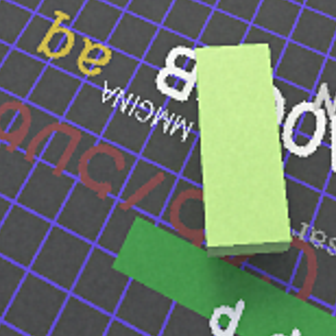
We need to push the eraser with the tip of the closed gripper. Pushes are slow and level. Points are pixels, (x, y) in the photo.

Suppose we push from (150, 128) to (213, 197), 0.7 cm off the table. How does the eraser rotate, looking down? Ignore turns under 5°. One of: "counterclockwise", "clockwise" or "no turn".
counterclockwise
